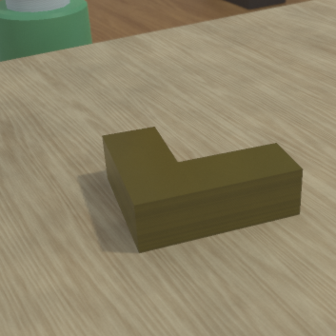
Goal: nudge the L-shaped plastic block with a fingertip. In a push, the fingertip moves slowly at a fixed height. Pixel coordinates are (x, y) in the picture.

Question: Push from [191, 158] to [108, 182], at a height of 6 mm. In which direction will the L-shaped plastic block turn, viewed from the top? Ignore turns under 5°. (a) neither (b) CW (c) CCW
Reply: c
